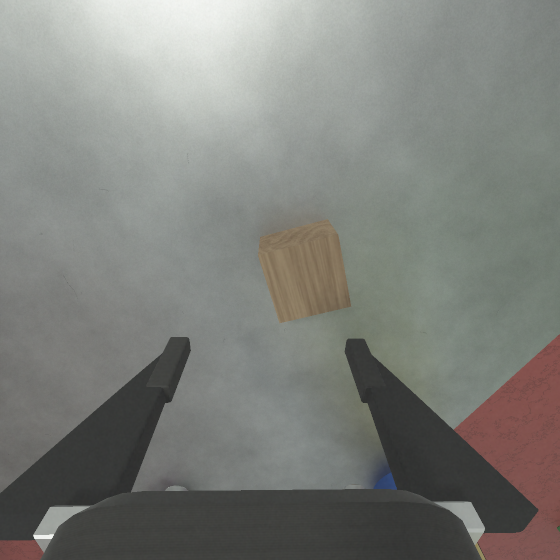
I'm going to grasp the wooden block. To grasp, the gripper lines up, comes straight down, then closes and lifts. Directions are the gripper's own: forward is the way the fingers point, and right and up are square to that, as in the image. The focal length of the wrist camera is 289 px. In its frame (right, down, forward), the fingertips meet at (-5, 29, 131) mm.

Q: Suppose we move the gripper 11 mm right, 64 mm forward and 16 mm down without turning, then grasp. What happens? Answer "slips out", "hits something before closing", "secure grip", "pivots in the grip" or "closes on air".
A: slips out

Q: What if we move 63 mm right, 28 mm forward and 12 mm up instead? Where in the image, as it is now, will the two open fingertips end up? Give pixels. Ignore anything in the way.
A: (323, 292) and (454, 294)
